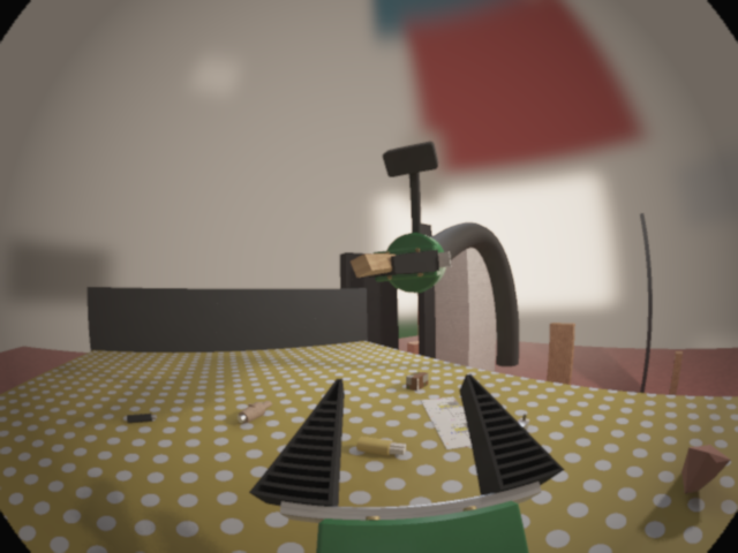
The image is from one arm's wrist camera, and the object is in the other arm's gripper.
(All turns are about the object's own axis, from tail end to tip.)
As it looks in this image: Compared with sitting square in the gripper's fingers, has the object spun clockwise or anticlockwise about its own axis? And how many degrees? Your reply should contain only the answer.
Anticlockwise, 19°
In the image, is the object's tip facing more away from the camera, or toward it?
Toward
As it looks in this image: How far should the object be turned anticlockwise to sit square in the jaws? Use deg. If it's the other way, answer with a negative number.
-19
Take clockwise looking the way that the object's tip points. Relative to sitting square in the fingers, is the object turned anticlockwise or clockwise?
Clockwise
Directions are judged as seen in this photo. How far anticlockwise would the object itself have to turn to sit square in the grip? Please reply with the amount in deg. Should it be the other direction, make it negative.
-19
